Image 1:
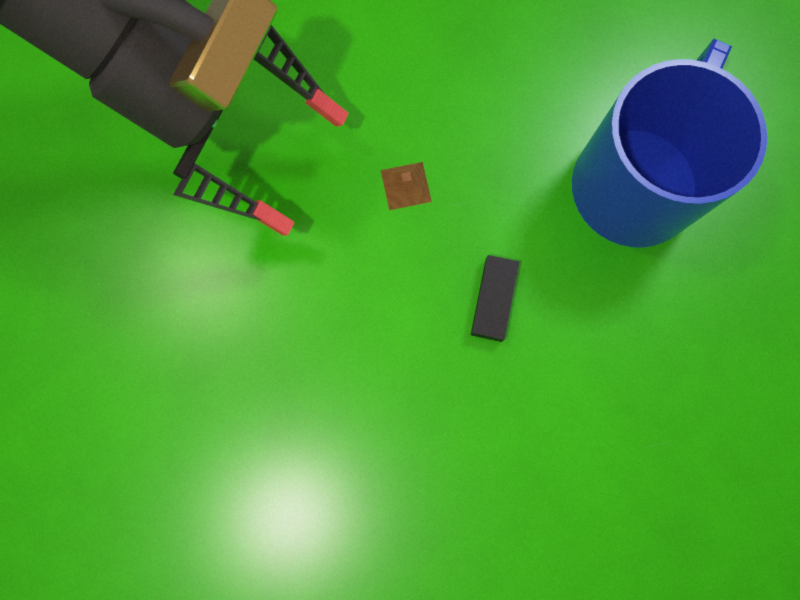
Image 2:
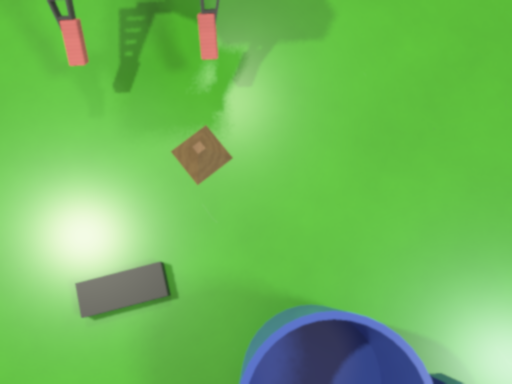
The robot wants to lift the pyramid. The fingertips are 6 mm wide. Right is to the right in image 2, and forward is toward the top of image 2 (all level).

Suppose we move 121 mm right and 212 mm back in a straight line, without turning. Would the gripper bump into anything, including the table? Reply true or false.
true
